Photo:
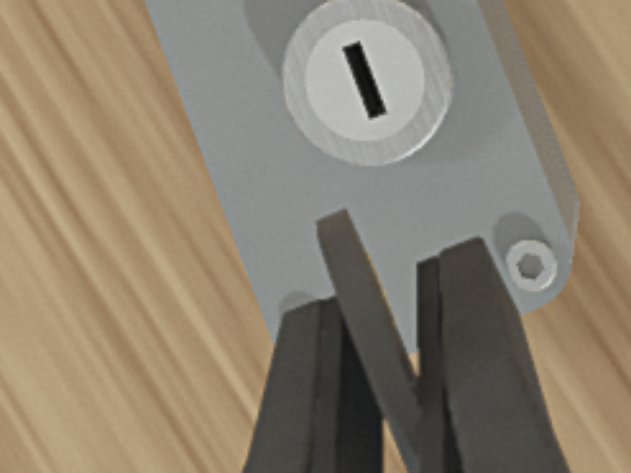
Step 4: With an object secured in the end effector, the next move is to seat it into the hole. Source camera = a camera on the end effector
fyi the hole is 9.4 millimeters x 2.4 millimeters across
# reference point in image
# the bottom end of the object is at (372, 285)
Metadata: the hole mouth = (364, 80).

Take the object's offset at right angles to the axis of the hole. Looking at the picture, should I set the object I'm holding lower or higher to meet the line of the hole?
higher
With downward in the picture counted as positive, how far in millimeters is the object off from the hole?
+18.8 mm
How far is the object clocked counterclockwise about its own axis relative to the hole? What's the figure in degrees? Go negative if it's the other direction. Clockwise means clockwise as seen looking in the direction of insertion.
2
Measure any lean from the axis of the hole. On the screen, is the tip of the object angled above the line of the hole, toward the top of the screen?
No
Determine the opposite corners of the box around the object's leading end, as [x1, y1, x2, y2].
[360, 270, 385, 300]
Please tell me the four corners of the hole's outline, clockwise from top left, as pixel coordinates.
(341, 47), (360, 40), (387, 113), (369, 120)
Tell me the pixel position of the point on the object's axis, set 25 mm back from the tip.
(383, 334)
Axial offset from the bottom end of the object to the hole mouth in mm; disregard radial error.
Unclear when looking along the axis: roughly 6 to 29 mm. A look from the side would settle it.
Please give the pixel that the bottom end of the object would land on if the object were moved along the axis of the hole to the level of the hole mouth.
(399, 236)
